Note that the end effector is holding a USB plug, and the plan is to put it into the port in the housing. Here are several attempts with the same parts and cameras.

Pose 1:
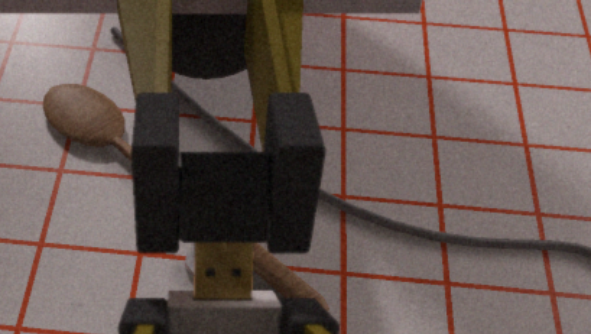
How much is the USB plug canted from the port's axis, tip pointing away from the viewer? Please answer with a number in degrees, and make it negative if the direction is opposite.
0
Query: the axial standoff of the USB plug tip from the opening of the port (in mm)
0.2 mm

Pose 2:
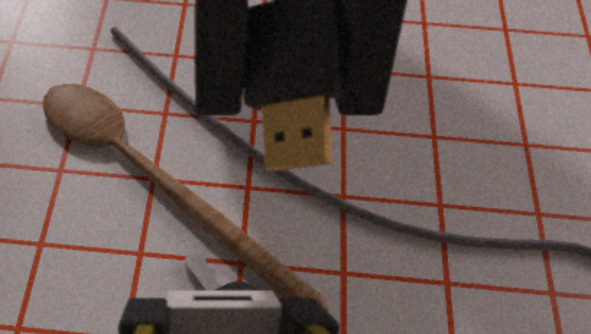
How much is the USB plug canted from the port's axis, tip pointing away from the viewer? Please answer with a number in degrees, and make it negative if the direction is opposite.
-8
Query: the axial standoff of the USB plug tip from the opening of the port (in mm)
26.8 mm

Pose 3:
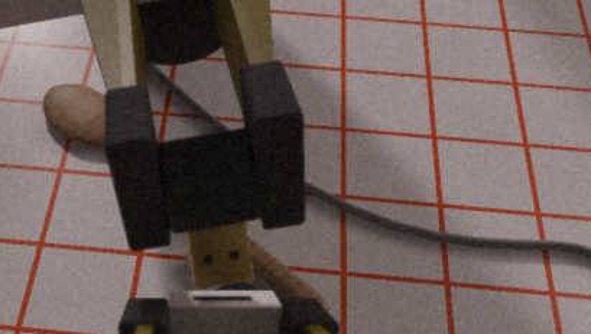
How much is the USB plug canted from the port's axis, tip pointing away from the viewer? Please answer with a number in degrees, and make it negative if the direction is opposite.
1
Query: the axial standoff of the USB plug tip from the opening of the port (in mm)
3.8 mm

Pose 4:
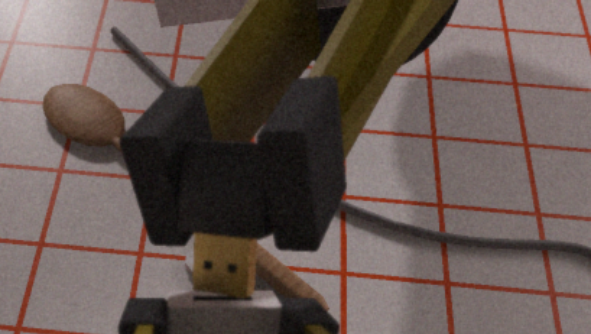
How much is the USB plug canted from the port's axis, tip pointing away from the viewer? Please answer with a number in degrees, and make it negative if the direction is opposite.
2
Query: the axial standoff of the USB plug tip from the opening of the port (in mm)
2.2 mm

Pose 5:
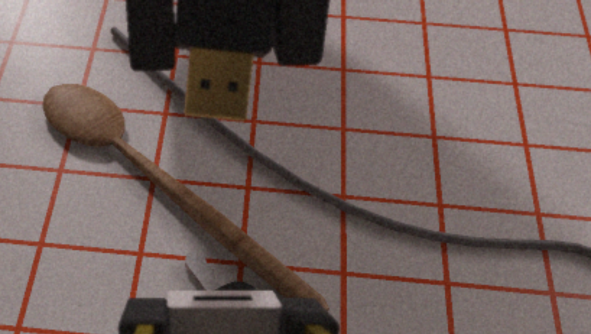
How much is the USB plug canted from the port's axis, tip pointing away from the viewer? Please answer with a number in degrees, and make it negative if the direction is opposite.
-2
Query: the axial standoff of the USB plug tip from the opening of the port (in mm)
35.9 mm

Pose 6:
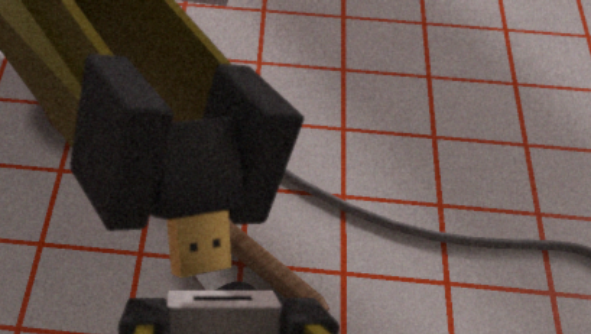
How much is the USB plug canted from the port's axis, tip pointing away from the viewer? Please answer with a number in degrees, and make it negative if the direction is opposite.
2
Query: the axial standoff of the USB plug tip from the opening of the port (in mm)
6.0 mm

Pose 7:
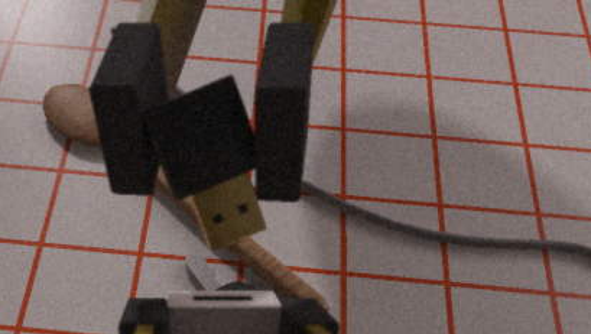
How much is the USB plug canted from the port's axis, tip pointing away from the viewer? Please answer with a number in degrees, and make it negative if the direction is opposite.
6
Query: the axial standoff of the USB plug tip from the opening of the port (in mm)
12.8 mm

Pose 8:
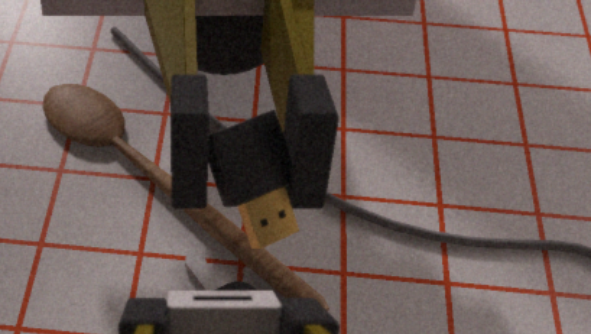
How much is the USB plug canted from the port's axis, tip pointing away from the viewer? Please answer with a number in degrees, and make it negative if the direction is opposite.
3
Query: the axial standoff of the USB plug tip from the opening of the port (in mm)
7.6 mm
